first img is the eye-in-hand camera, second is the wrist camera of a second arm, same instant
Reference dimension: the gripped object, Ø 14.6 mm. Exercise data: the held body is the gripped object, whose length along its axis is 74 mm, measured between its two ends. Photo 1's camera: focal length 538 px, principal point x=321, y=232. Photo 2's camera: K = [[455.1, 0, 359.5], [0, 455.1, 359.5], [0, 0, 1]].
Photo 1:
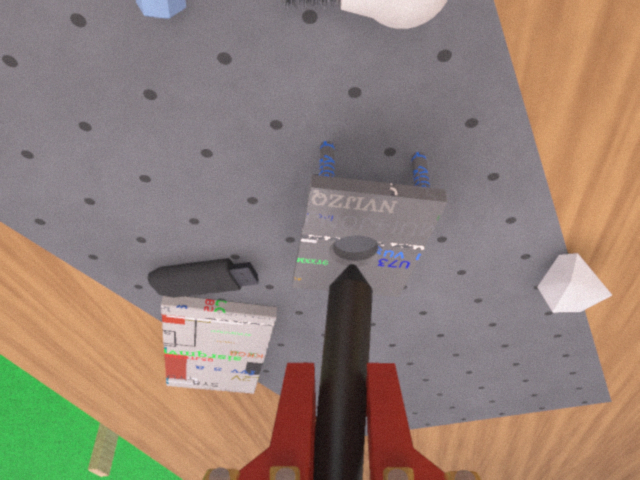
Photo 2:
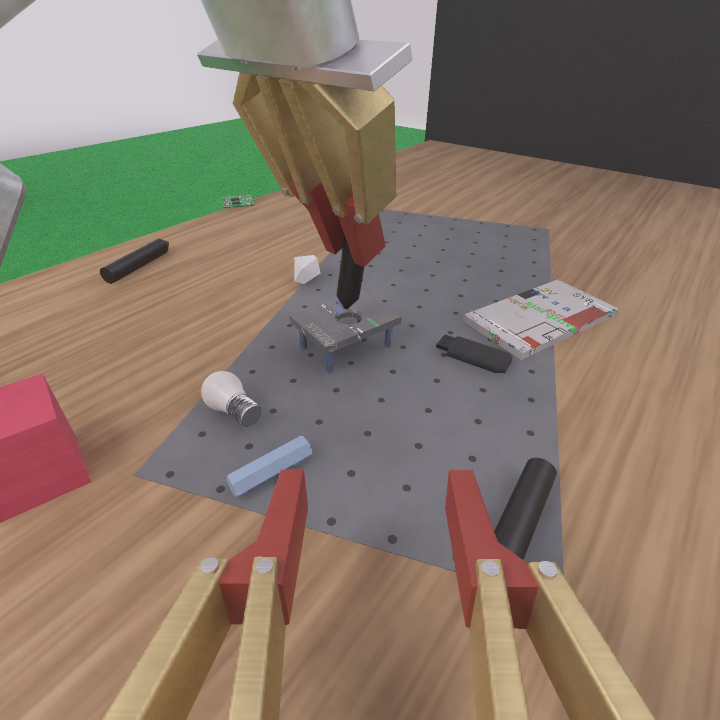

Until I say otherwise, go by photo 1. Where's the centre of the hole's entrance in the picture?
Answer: x=355, y=251
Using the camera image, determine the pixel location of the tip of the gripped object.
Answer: x=352, y=266
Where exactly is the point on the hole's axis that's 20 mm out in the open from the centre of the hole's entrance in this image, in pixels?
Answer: x=357, y=300
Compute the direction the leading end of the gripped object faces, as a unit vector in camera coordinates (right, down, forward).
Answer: [0.10, -0.85, 0.51]
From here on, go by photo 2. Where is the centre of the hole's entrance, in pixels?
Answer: x=349, y=316
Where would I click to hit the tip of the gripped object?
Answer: x=346, y=308
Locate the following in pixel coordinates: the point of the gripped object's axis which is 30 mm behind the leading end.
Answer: x=352, y=265
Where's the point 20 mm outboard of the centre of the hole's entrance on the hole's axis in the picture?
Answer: x=349, y=289
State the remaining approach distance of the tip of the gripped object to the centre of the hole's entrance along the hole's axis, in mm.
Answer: 8.8 mm
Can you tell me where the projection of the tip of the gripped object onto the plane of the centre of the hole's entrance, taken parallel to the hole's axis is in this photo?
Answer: x=346, y=319
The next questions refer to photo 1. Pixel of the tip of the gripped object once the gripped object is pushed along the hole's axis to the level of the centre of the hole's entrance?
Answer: x=352, y=244
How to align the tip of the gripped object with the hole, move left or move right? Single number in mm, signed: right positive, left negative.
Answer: 1.2
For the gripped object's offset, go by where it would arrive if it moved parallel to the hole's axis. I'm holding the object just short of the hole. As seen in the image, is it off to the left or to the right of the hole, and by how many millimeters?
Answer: To the left, 1.2 mm
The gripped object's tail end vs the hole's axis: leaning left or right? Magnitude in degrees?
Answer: Left, 4.9 degrees
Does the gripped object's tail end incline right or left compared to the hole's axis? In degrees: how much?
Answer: Left, 4.9 degrees
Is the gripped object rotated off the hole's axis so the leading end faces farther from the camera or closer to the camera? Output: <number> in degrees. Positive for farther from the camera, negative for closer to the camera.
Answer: -5.9
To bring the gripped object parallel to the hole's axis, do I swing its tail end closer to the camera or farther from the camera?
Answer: Closer
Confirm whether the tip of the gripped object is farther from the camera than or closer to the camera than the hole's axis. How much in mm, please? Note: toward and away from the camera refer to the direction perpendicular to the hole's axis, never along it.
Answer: Closer, 4.1 mm
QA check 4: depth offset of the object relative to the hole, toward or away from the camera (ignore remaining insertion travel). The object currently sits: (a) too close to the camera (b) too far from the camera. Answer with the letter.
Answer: a
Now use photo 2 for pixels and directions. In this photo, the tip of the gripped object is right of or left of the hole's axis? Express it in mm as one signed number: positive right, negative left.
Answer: -2.0
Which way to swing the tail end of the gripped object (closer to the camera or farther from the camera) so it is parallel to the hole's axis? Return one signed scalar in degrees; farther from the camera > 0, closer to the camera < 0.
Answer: -0.8
